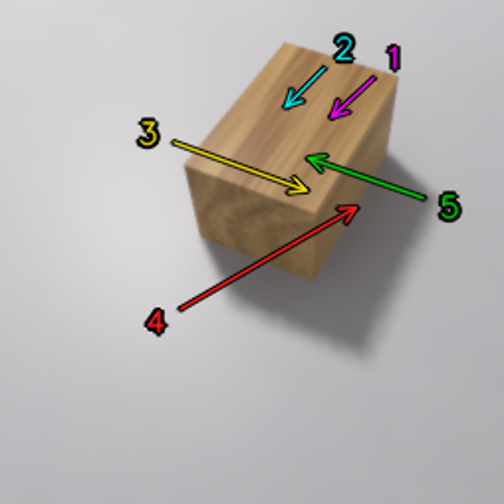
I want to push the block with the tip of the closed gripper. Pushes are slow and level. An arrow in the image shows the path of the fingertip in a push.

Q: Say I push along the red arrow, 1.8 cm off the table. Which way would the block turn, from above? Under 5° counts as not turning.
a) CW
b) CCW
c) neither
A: b
